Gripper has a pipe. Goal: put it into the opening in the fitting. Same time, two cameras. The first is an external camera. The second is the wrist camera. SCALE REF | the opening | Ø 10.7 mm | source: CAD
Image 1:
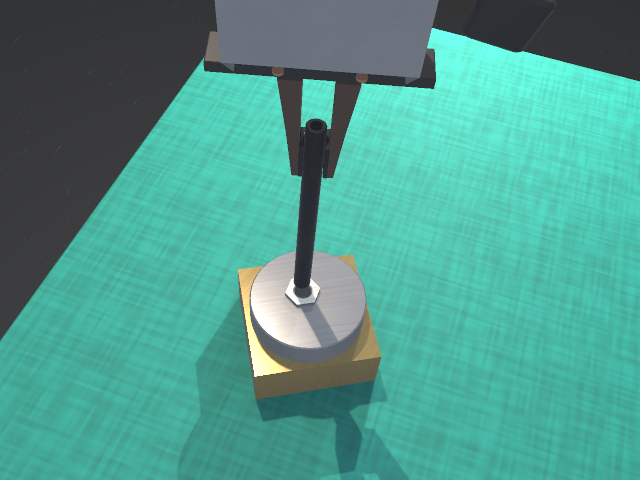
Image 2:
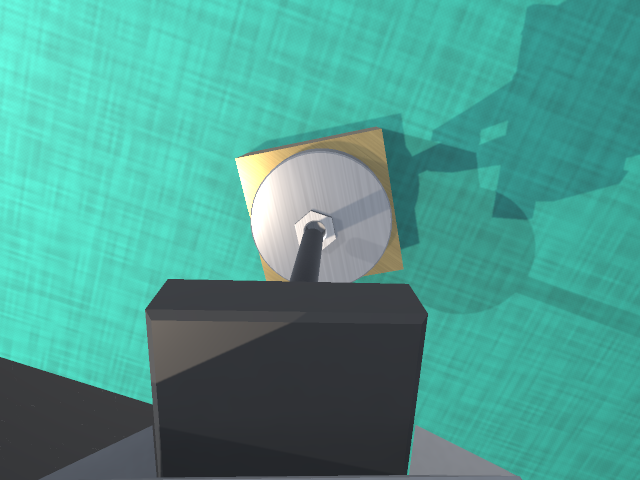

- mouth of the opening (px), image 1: (302, 290)
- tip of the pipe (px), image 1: (301, 281)
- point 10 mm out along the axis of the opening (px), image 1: (303, 281)
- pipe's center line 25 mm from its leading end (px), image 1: (304, 258)
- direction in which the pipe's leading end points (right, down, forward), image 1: [-0.07, 0.60, 0.80]
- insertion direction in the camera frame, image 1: [-0.06, 0.60, 0.80]
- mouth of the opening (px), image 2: (315, 231)
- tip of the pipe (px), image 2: (312, 238)
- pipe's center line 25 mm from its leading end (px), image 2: (309, 254)
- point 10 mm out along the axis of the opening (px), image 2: (314, 237)
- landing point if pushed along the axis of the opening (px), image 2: (313, 233)
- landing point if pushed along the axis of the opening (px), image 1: (301, 289)

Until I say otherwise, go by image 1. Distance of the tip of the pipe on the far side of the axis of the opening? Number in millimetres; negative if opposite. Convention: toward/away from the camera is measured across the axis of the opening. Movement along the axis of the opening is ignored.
0.8
